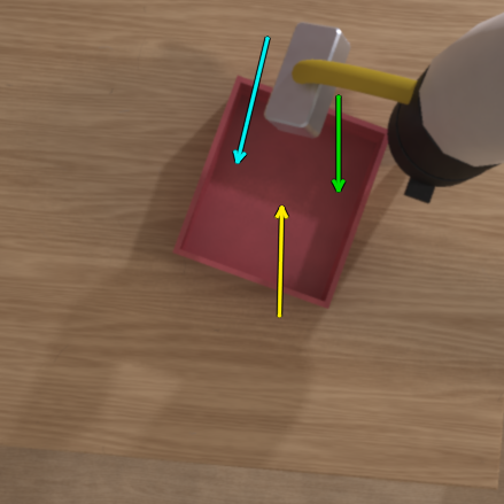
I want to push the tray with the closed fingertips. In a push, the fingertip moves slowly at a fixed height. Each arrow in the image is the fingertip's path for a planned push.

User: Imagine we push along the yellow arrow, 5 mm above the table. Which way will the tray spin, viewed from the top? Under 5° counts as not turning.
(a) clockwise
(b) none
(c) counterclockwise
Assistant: b

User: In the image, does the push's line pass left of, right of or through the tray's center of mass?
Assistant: Through it

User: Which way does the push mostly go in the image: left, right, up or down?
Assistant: up
